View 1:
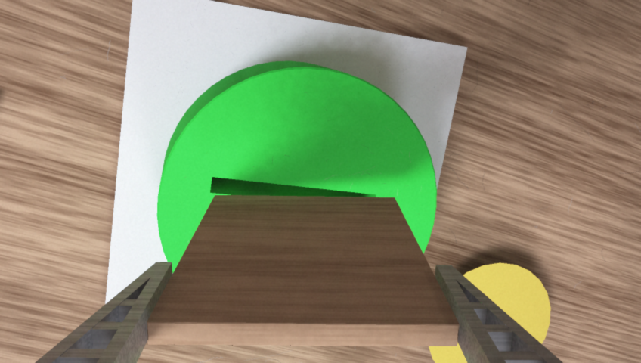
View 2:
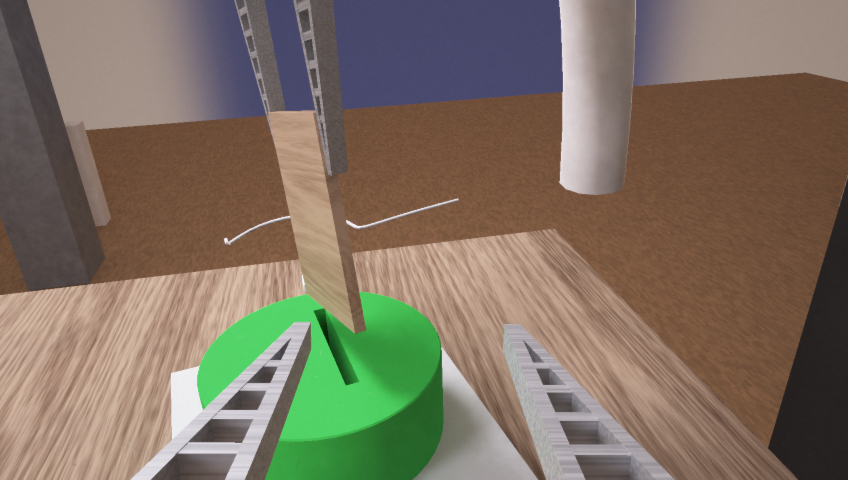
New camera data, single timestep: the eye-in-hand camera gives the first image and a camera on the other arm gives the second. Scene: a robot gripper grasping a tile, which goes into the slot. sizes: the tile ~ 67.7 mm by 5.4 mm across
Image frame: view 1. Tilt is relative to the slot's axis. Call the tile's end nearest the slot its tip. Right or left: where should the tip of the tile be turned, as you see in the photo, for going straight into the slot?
left

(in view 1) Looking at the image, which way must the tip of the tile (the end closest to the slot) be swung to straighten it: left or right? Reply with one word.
left

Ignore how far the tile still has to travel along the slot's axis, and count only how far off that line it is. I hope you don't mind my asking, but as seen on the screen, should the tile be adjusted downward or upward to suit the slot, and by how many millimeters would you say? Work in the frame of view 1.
Downward, 1.6 mm

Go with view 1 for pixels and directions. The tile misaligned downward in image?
No

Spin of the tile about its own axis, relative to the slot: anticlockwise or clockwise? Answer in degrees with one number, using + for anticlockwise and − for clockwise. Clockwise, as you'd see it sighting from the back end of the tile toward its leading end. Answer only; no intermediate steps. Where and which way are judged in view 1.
8

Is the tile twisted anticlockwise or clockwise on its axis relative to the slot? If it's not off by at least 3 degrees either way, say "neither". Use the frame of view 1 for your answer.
Anticlockwise

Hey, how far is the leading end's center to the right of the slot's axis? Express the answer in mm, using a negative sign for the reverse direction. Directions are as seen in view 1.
0.2
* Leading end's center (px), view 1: (305, 202)
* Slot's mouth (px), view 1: (295, 193)
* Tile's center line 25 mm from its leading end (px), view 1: (304, 225)
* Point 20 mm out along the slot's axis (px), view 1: (305, 208)
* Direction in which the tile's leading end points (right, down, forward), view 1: [-0.02, -0.26, 0.96]
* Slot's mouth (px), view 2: (334, 342)
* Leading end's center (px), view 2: (333, 310)
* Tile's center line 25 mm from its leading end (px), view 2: (324, 262)
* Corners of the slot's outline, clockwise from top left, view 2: (313, 310), (324, 307), (359, 381), (345, 385)
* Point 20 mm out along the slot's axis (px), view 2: (330, 309)
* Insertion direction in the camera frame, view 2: [0.03, 0.90, 0.44]
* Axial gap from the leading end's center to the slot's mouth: 18.8 mm
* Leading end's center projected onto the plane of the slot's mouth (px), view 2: (337, 341)
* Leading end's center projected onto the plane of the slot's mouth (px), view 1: (296, 189)

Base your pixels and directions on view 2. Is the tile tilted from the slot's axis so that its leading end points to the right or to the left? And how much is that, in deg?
4 degrees right

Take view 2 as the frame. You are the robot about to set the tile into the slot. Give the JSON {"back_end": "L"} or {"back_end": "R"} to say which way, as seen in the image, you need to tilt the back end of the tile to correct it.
{"back_end": "R"}
